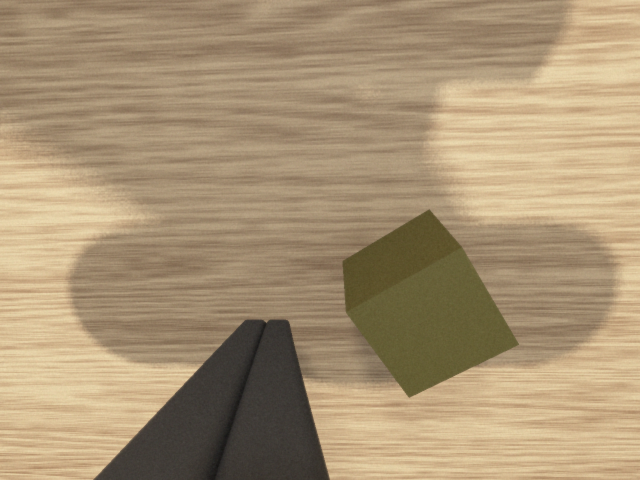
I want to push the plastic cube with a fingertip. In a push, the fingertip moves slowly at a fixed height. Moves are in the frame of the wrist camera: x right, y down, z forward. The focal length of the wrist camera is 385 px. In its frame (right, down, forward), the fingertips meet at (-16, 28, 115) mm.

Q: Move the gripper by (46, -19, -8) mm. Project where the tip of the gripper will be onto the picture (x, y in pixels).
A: (431, 272)

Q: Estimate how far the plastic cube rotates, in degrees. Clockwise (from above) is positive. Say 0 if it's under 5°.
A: 42
